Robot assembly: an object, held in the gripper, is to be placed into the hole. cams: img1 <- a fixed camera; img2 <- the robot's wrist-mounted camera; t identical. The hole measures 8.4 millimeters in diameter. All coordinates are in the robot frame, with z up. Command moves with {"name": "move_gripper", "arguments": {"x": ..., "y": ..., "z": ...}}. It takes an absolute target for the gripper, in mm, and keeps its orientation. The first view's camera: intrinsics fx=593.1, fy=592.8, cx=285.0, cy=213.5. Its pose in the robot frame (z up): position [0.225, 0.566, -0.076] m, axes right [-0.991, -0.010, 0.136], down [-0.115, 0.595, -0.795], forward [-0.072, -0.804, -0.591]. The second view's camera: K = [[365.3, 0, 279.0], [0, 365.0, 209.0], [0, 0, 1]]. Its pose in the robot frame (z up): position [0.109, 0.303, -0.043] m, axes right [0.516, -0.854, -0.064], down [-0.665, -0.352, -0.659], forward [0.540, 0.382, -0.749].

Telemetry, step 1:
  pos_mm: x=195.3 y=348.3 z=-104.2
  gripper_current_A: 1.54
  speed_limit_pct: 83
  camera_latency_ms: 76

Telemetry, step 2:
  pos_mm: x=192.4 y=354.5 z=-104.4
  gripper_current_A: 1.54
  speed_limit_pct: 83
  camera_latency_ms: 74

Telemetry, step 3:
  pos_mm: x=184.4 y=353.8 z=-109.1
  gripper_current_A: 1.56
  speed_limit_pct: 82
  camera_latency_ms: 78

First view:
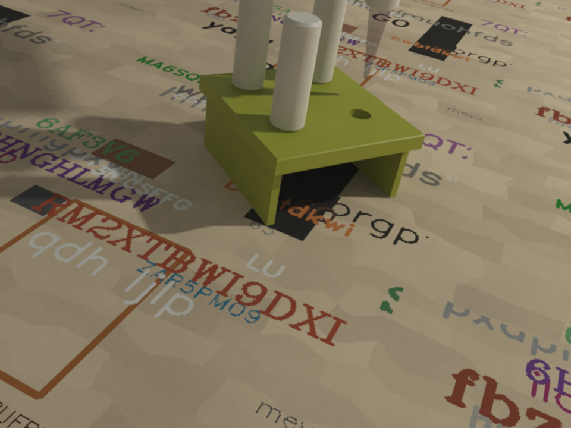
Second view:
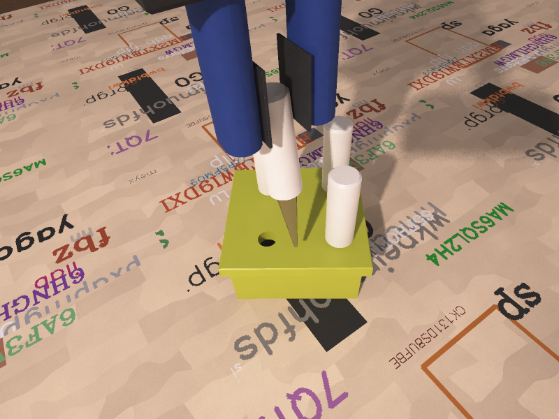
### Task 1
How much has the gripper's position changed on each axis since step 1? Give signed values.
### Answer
x=-10.9 y=5.5 z=-4.9

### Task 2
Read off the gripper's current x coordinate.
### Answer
184.4 mm

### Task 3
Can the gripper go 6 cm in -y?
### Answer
{"name": "move_gripper", "arguments": {"x": 184.4, "y": 293.8, "z": -109.1}}
